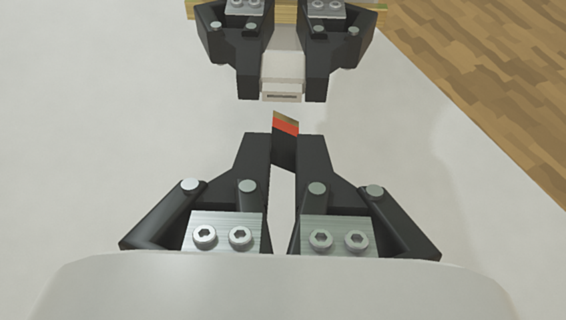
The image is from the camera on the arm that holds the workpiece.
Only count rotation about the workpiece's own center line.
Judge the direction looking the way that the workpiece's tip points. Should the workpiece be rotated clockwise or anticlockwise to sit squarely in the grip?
Anticlockwise
